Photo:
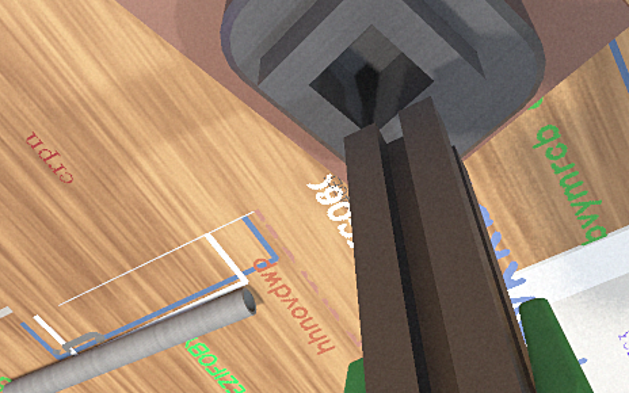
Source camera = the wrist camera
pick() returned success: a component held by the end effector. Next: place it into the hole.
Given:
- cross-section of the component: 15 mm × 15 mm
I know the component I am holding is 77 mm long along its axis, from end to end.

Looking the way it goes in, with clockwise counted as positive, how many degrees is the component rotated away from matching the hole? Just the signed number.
+19.2
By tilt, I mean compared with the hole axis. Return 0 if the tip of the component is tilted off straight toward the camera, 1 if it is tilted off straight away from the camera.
1
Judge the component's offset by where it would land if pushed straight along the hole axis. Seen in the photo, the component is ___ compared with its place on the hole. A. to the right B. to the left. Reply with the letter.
A
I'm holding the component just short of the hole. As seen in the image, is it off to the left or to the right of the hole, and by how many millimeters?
To the right, 4.2 mm
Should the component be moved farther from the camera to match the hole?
No
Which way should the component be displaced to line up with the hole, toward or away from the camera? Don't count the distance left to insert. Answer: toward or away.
toward
